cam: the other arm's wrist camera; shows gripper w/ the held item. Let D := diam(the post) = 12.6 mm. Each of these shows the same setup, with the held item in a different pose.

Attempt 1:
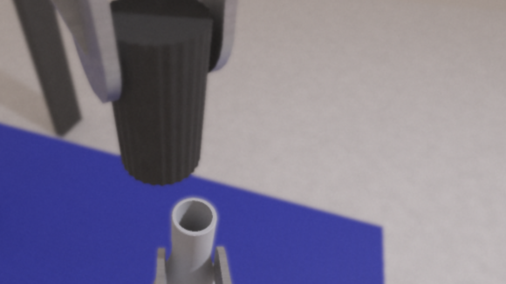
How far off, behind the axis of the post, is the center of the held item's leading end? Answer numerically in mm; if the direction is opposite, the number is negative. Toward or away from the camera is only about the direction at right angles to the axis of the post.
-0.8
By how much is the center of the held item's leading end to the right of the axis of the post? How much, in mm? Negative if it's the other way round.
-8.5
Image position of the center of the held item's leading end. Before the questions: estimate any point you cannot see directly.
(160, 154)
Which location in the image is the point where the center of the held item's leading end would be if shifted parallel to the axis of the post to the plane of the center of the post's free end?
(163, 217)
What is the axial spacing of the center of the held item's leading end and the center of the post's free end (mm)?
25.0 mm

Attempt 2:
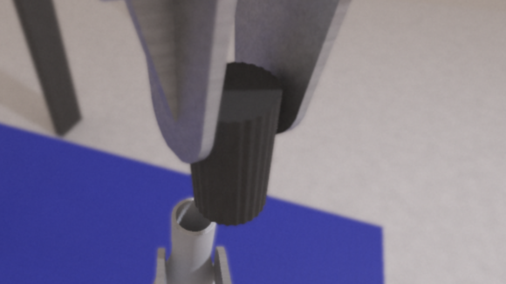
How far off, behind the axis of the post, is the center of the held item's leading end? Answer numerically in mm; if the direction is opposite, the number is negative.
-1.3
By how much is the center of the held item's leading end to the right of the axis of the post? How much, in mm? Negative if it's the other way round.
8.3
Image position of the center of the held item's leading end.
(229, 195)
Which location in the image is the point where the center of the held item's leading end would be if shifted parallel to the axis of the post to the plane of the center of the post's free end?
(223, 224)
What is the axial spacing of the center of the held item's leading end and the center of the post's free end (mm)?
13.0 mm

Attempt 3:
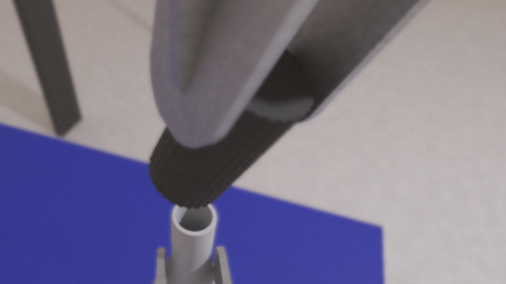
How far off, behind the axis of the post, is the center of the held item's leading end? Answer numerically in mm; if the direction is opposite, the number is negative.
-4.3
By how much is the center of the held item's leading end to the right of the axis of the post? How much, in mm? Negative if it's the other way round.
-2.5
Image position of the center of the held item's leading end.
(186, 171)
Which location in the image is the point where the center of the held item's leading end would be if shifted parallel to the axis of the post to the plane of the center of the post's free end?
(184, 228)
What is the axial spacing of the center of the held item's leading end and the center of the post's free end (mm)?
23.2 mm

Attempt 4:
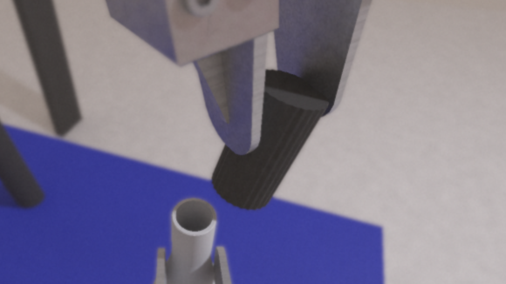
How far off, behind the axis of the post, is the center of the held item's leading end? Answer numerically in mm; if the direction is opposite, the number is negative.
9.3
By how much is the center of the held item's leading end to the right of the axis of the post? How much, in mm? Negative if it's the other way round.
11.5
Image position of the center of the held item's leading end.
(240, 186)
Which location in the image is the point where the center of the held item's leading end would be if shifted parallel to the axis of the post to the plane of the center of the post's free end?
(238, 196)
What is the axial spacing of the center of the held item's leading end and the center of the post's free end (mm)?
4.6 mm

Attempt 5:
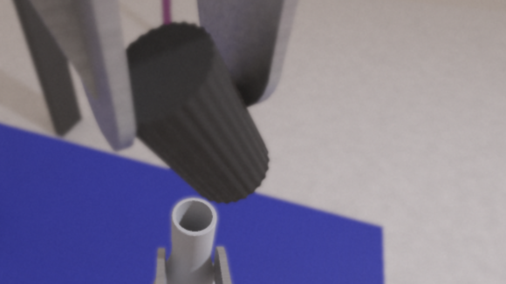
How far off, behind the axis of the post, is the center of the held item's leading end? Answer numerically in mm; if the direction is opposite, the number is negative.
-3.7
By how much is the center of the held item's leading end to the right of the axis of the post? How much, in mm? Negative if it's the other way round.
6.6
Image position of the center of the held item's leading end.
(228, 164)
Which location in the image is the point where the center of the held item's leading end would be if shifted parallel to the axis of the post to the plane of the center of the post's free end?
(216, 230)
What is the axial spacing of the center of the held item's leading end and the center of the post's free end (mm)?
26.3 mm

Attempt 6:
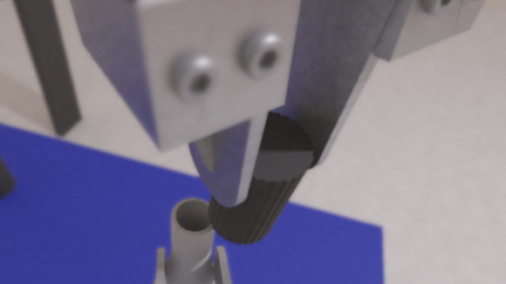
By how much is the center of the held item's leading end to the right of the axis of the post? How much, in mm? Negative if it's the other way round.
12.3
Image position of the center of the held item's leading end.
(240, 214)
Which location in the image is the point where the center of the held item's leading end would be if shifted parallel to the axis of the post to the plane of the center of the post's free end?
(239, 218)
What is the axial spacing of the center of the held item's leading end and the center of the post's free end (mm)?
2.2 mm

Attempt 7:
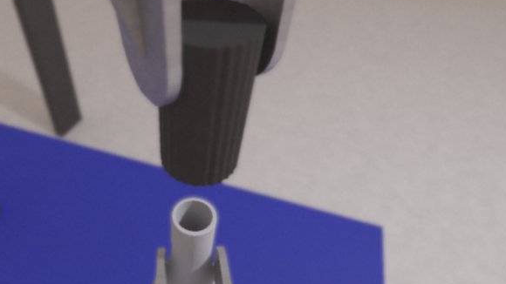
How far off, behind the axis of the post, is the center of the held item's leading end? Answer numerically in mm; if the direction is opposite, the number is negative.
0.0
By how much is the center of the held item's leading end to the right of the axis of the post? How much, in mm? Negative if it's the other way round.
0.0
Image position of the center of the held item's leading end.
(198, 156)
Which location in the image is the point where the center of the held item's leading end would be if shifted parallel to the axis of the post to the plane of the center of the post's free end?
(194, 215)
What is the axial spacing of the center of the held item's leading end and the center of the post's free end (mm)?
23.9 mm

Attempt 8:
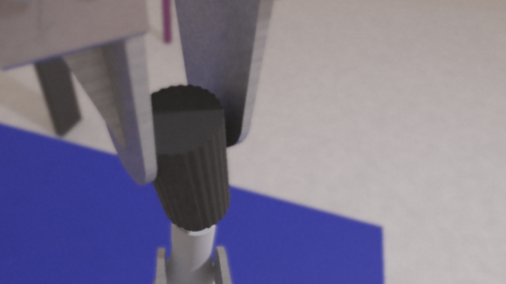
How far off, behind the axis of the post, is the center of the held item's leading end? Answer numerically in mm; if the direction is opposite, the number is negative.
-0.4
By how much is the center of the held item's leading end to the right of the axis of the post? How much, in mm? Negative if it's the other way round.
0.2
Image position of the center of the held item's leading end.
(196, 199)
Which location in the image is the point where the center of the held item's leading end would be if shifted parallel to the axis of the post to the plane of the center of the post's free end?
(194, 216)
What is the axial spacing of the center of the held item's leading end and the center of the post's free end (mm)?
8.0 mm
